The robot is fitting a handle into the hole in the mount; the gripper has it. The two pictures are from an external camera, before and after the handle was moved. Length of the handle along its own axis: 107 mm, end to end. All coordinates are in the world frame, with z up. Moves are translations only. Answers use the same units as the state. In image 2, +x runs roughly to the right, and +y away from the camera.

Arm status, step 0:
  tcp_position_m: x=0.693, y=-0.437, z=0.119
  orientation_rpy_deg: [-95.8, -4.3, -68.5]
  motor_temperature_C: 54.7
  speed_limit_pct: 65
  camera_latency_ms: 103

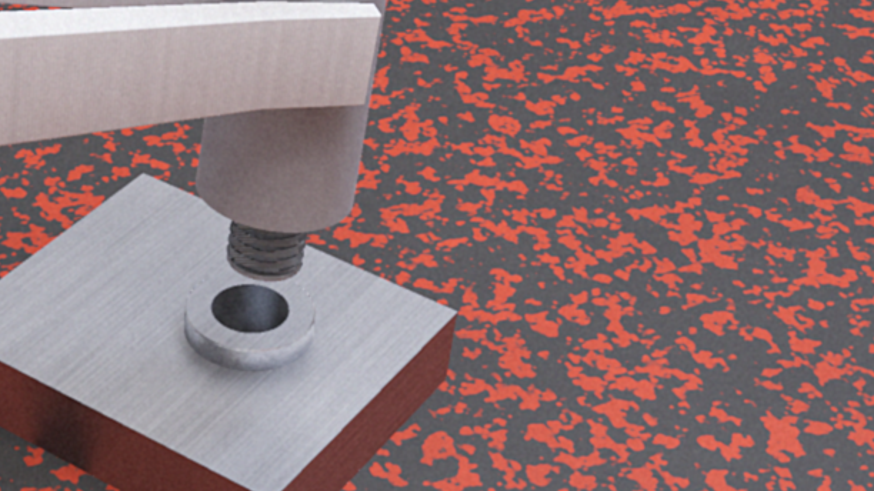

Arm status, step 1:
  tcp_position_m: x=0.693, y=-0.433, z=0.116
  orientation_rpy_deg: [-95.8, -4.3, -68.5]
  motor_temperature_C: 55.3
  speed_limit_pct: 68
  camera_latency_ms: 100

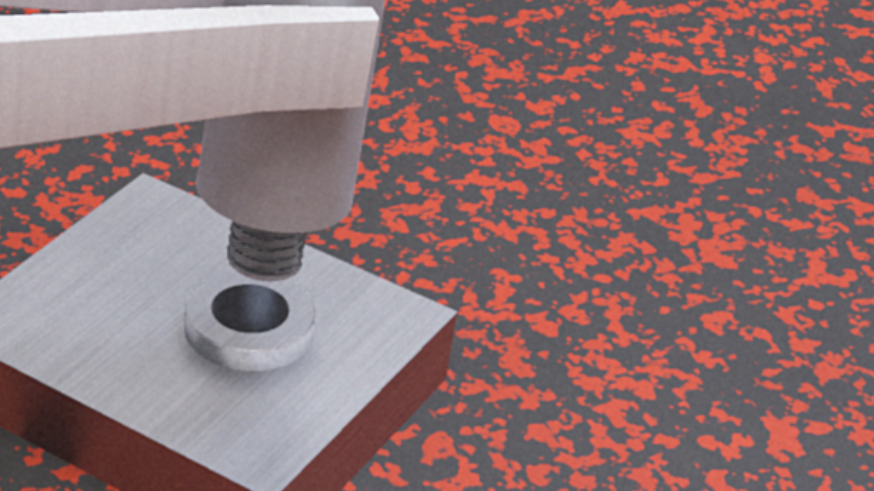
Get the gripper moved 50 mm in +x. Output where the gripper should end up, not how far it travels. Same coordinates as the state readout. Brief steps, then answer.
Now at x=0.693, y=-0.433, z=0.116
Move by x=0.050, y=0.000, z=0.000
x: 0.693 + 0.050 = 0.743
y: -0.433 + 0.000 = -0.433
z: 0.116 + 0.000 = 0.116
Answer: x=0.743, y=-0.433, z=0.116

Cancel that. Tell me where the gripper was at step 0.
x=0.693, y=-0.437, z=0.119
